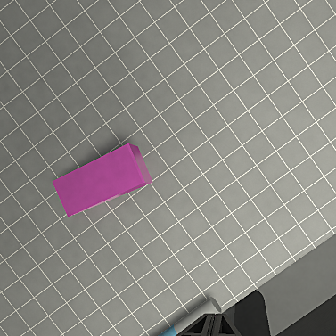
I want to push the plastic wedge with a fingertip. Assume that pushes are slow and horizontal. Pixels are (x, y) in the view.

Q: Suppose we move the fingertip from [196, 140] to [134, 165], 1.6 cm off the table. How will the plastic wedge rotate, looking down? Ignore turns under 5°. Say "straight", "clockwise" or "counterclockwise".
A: straight
